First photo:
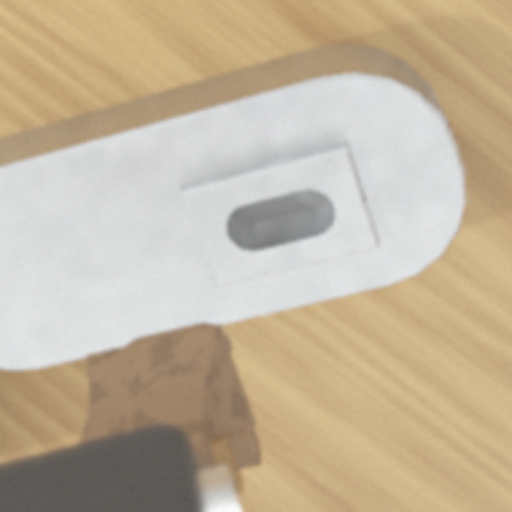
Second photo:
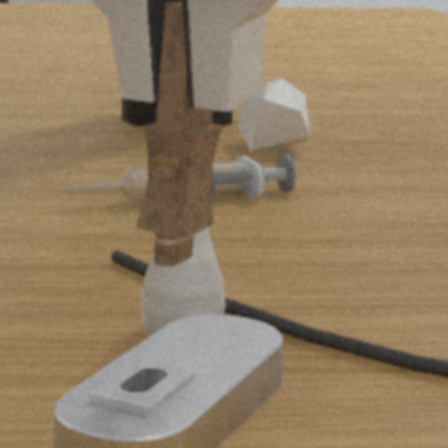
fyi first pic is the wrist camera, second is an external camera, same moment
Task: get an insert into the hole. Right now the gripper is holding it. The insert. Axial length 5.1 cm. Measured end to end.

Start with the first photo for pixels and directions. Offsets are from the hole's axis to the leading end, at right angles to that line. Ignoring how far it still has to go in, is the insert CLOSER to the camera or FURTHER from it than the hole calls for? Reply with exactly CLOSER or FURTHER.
FURTHER

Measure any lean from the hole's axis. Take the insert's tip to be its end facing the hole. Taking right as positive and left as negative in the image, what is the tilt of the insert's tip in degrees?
3°

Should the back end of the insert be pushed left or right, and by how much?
Right, 3°

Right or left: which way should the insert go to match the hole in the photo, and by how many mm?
Right, 11 mm

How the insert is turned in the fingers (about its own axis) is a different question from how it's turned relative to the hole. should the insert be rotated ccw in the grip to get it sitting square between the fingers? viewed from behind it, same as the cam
no

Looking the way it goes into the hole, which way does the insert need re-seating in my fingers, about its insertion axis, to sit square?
Clockwise
